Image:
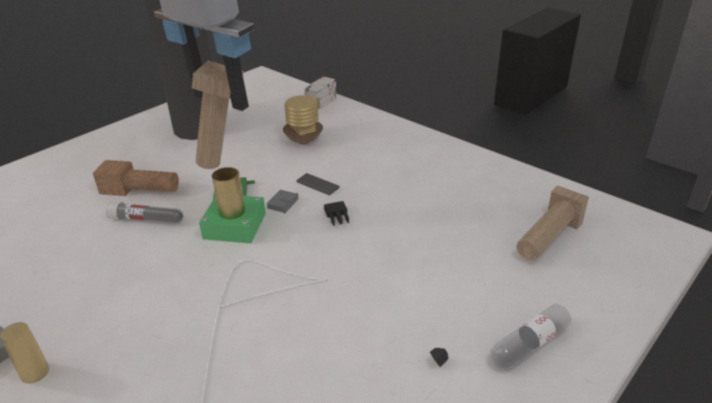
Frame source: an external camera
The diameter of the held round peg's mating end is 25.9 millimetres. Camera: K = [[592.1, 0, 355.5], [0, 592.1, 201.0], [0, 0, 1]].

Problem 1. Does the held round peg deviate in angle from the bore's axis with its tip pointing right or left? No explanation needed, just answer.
left
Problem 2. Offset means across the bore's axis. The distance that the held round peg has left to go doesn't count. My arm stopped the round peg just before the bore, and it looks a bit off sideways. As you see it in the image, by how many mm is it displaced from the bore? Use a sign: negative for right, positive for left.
+16.4 mm
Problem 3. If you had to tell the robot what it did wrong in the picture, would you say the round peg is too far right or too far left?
I'd say it's too far left.
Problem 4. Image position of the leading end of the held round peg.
[207, 163]
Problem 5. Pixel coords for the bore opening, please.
[225, 174]
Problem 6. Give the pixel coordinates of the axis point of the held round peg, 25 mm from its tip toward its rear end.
[210, 143]
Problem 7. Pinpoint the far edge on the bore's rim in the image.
[224, 168]
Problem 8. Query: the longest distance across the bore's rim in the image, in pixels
25
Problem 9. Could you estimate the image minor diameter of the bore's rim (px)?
12
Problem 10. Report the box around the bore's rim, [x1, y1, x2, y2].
[213, 167, 237, 180]
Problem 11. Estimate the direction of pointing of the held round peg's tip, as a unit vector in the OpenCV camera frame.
[-0.24, 0.80, 0.55]
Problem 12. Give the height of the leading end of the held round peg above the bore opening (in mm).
14.8
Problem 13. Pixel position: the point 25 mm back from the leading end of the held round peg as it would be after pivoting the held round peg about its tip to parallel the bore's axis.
[203, 142]
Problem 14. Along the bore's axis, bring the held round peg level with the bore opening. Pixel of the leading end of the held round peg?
[209, 175]
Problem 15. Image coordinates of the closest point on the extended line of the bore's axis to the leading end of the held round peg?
[223, 162]
